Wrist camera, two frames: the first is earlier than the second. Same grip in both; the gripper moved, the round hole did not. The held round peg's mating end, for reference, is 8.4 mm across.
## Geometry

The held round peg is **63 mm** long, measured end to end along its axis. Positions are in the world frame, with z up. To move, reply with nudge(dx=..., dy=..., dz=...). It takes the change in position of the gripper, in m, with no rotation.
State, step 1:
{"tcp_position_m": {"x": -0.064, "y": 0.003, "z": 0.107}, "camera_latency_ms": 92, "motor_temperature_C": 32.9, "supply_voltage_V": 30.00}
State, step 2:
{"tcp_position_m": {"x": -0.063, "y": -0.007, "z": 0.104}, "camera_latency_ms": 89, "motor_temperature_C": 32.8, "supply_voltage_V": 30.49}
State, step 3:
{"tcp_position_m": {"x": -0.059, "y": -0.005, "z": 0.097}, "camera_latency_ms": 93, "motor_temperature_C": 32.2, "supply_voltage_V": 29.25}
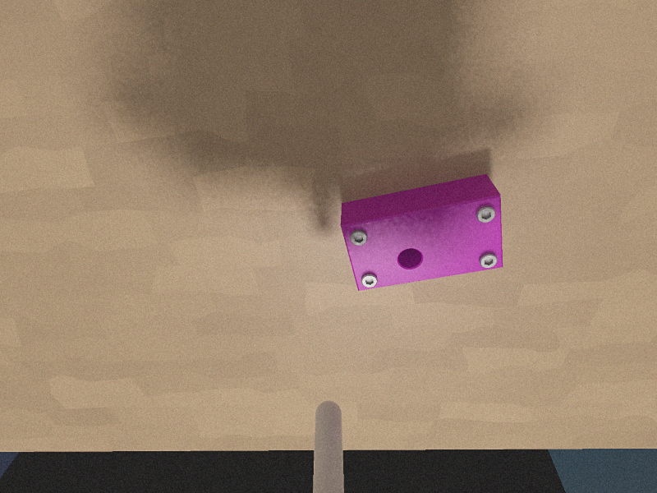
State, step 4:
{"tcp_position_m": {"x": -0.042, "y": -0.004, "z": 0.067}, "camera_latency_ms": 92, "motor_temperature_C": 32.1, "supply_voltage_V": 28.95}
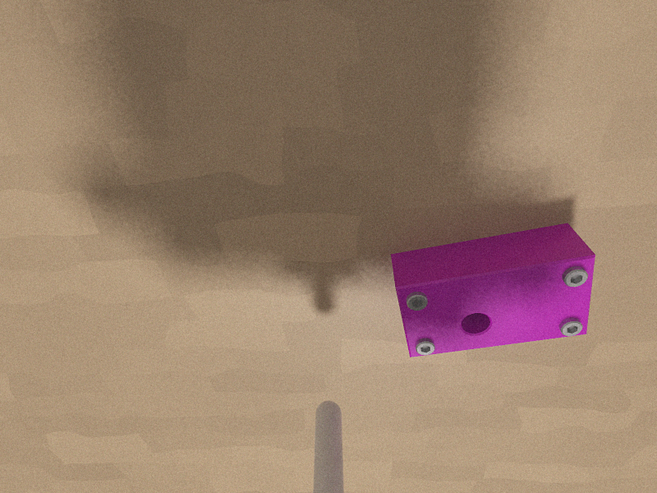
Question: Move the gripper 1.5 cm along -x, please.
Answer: nudge(dx=-0.015, dy=0.000, dz=0.000)

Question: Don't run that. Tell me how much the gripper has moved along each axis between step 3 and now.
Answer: {"x": 0.017, "y": 0.001, "z": -0.030}

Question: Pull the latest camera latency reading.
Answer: 92 ms
